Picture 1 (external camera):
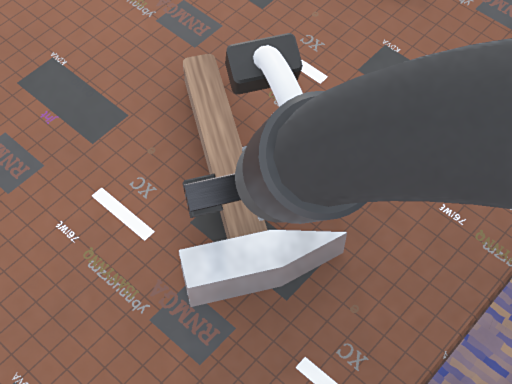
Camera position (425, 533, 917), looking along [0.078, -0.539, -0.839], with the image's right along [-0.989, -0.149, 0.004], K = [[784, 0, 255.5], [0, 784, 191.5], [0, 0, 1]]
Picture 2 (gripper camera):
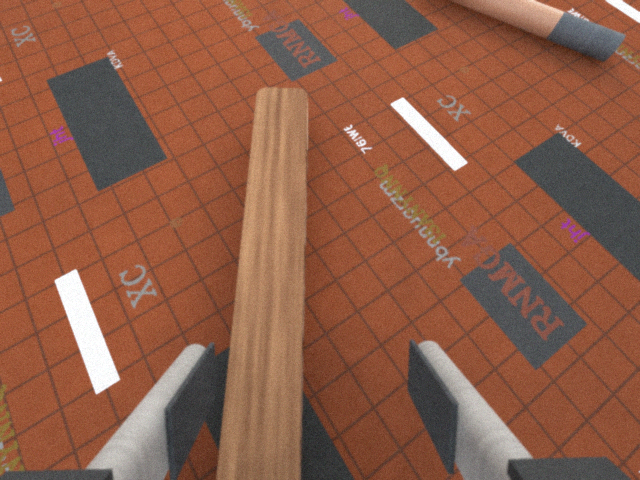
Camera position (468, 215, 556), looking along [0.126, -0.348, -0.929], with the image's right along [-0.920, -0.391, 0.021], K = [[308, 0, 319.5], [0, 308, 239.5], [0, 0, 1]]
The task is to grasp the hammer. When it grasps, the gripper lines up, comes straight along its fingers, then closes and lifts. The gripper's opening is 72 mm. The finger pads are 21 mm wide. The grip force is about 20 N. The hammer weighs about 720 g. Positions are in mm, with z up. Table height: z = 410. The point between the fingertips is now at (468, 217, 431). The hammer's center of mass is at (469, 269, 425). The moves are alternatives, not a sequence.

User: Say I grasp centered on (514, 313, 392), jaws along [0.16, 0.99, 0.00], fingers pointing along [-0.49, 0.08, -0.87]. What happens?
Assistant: A finger hits the table on the way in.

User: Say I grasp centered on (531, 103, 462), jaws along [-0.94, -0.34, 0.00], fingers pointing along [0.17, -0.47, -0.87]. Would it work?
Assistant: No
